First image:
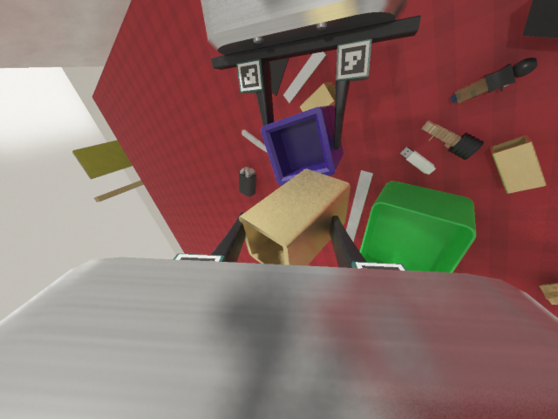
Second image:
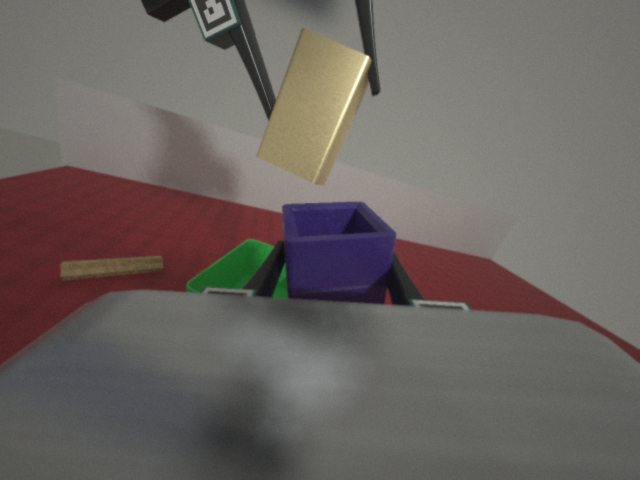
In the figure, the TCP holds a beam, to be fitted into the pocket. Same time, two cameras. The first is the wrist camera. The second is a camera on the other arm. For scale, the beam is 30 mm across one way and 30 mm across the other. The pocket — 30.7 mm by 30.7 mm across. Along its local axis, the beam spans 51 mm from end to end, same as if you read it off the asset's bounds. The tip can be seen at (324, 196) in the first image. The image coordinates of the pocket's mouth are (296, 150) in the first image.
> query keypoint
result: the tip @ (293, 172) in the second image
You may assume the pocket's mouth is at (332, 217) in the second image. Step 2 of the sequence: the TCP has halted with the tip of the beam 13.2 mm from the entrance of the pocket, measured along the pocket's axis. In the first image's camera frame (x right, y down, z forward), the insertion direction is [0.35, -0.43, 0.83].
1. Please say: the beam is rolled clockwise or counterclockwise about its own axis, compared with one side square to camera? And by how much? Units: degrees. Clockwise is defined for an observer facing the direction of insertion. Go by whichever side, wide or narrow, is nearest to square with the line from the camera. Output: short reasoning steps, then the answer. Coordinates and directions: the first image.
Across its tip, its midline runs from (304, 188) to (347, 205)
Square to the camera, that would run from (307, 178) to (342, 215)
So it's rolled about 34° counterclockwise
Answer: 34° counterclockwise

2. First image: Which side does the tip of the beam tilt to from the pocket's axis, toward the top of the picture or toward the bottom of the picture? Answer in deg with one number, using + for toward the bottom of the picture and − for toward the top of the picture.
-13

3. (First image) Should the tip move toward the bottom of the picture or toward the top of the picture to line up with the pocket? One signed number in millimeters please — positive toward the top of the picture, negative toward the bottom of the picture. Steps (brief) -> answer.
Tip at (324, 196), pocket at (296, 150)
Gap along the axis ≈ 13.2 mm
Pushed straight in, it lands at (328, 188)
Its miss has a component of 34.6 px toward the bottom of the picture
Scale that way ≈ 1.51 px/mm
Offset = 34.6 / 1.51 = 22.9 mm
Answer: 22.9

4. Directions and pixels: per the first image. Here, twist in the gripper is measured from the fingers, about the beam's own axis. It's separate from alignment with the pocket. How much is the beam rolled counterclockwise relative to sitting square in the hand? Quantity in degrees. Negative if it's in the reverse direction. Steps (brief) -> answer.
Across its tip, its midline runs from (304, 188) to (347, 205)
Square in the fingers, that would run from (304, 186) to (347, 208)
So it's rolled about 6° counterclockwise
Answer: 6

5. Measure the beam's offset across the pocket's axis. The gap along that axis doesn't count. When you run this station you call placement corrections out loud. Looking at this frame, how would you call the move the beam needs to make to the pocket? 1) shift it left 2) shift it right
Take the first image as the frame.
1

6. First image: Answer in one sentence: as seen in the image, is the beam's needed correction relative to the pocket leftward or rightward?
Its needed correction is leftward.

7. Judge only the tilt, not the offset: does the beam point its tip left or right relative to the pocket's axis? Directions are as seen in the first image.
Right

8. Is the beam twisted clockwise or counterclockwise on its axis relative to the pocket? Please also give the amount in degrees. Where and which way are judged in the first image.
21° clockwise

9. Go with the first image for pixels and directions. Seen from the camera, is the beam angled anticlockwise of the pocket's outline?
No
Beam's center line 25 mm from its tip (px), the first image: (299, 219)
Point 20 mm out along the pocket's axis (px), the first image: (286, 158)
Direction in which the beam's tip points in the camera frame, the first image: [0.66, -0.53, 0.53]
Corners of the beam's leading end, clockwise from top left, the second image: (254, 155), (276, 162), (324, 185), (316, 184)
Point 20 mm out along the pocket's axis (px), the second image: (334, 168)
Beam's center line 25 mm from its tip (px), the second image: (314, 121)
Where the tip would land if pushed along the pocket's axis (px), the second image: (294, 198)
